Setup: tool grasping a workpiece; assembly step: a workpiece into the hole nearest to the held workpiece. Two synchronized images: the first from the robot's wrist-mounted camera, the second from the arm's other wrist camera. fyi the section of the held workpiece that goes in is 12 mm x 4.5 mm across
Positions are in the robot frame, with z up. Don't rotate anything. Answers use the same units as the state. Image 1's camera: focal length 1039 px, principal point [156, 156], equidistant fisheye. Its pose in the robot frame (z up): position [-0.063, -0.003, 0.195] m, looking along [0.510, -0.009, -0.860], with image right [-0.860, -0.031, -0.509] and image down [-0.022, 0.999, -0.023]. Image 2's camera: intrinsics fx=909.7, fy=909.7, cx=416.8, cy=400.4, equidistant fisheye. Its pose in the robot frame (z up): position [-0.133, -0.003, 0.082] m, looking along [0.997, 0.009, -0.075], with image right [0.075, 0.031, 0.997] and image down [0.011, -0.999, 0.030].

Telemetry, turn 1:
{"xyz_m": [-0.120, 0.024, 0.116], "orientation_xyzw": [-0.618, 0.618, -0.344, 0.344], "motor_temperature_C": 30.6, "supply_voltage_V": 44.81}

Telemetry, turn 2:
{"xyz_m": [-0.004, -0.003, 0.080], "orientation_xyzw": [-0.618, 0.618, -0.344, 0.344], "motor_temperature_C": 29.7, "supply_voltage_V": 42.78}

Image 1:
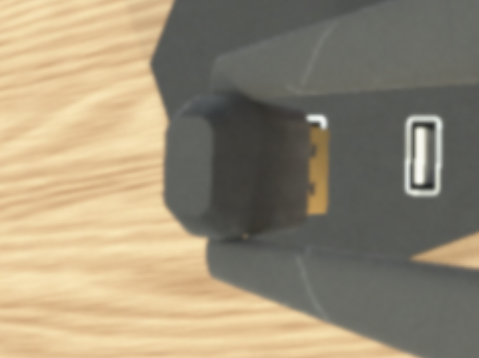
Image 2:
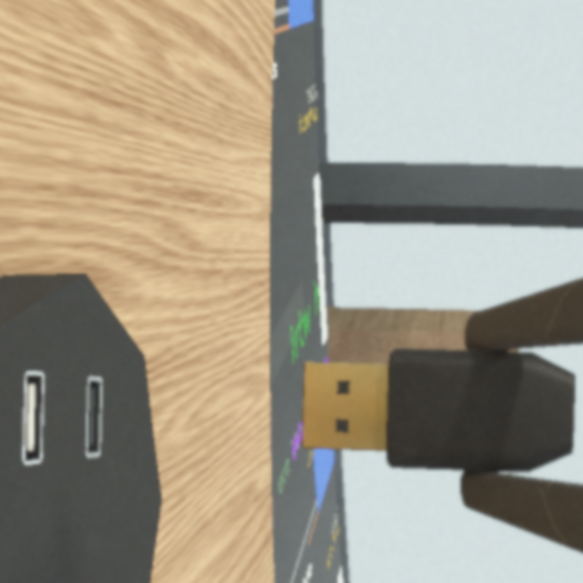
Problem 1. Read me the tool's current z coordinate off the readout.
0.080

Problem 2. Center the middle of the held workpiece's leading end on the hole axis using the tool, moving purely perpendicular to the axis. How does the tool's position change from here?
[-0.005, -0.003, 0.000]

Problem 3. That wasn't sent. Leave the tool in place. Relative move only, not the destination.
[0.000, 0.000, 0.000]
